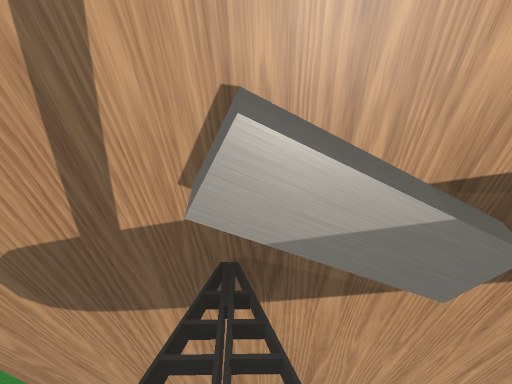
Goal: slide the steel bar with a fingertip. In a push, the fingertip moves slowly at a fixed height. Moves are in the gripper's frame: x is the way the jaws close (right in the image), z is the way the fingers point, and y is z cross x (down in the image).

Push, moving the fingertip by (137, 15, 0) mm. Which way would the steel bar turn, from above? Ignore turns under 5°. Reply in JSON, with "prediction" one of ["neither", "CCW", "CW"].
{"prediction": "neither"}

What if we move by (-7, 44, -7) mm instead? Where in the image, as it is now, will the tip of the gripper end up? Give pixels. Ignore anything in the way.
(220, 325)
